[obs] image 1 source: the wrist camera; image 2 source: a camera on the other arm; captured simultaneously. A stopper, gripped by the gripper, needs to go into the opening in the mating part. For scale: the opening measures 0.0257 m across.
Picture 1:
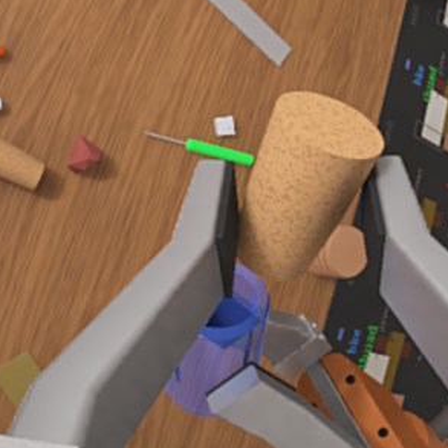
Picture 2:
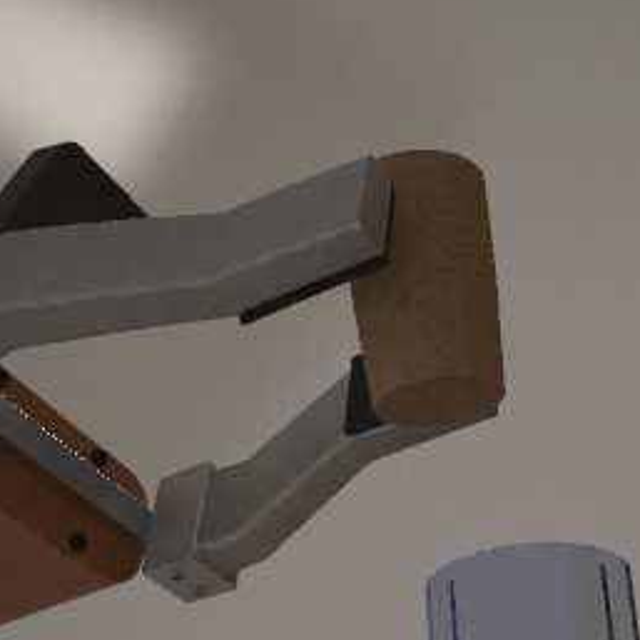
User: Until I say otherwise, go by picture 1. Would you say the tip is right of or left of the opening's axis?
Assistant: right
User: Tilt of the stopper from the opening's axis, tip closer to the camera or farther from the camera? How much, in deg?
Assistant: 1° closer
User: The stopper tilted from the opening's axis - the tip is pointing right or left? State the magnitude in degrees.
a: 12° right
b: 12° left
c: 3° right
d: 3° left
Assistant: b
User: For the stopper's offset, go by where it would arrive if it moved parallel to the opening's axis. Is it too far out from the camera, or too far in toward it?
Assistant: Too far in toward the camera, 7.1 mm.
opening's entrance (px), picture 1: (216, 296)
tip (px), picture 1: (271, 250)
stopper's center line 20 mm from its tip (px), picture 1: (297, 195)
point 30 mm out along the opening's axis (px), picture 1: (223, 225)
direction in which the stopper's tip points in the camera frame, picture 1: [-0.35, 0.82, 0.46]
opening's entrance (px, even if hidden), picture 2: (527, 581)
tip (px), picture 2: (439, 402)
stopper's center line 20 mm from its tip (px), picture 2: (425, 297)
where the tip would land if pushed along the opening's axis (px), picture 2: (449, 565)
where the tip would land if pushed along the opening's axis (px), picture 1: (259, 319)
